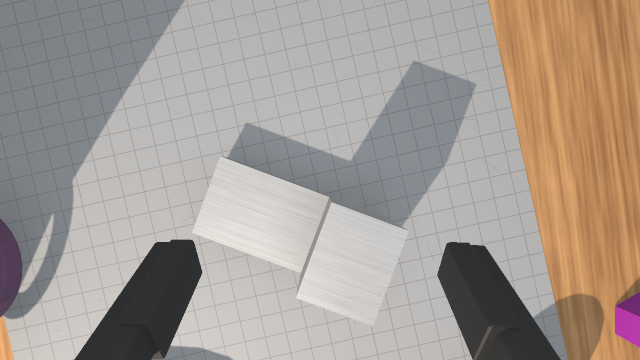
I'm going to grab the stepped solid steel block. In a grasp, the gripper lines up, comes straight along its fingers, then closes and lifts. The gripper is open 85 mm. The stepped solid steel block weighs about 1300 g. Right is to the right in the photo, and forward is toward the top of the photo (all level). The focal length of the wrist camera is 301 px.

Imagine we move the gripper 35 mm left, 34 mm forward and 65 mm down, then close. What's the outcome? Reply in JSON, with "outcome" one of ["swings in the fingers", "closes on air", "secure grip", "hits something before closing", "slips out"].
{"outcome": "hits something before closing"}

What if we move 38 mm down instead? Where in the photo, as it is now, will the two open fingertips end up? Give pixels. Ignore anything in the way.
(231, 235) and (409, 237)

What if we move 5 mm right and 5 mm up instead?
(208, 261) and (463, 263)

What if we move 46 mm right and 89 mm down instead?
(324, 220) and (456, 221)
